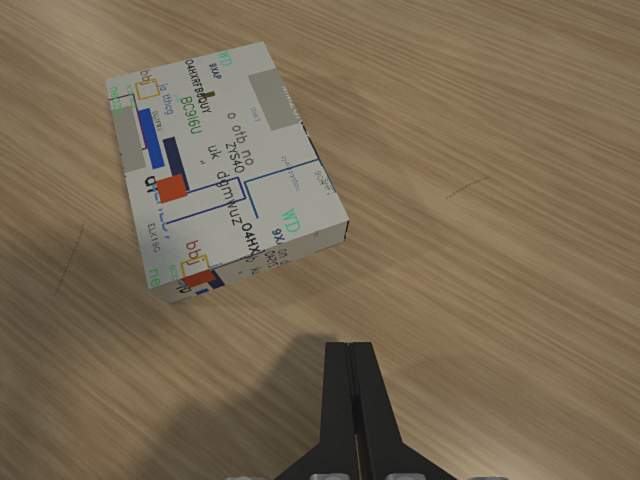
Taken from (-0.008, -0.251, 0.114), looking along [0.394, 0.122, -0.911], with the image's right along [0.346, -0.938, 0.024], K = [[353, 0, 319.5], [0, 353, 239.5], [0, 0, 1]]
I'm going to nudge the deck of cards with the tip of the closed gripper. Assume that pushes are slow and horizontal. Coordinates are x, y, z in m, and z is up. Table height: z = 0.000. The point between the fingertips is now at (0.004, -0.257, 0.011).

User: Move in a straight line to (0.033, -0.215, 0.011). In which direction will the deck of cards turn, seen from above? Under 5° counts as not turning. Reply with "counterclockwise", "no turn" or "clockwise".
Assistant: no turn

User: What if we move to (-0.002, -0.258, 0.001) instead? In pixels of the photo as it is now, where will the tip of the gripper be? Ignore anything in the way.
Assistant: (337, 386)
